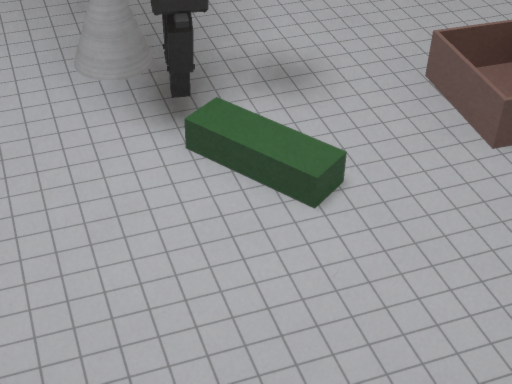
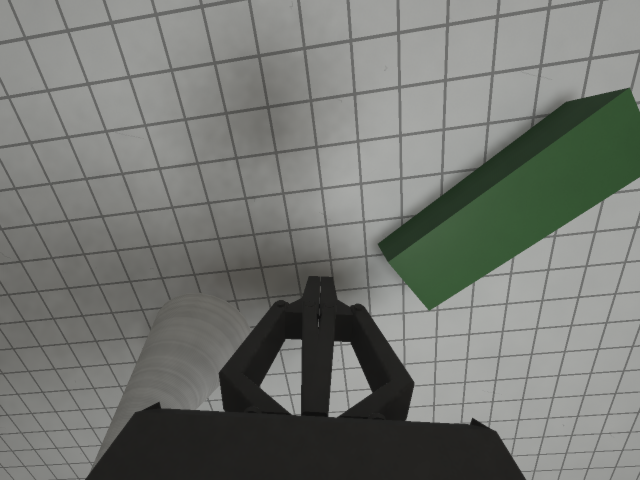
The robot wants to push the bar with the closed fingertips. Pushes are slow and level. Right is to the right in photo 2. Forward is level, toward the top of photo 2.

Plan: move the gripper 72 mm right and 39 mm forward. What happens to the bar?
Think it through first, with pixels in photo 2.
The push goes from [320, 287] to [437, 233].
In photo 2, it goes mostly right.
The center of mass is at [494, 210].
The push's line passes through the center of mass.
Pushing right, through the center of mass, slides it with almost no turn.
Answer: It slides along with almost no turn.

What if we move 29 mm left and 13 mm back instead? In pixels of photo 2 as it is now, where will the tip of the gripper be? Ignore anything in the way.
[278, 303]

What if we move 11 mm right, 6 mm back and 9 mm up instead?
[336, 303]

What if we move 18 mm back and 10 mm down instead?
[320, 301]

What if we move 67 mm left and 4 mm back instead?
[222, 291]

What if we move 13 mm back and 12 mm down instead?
[320, 295]
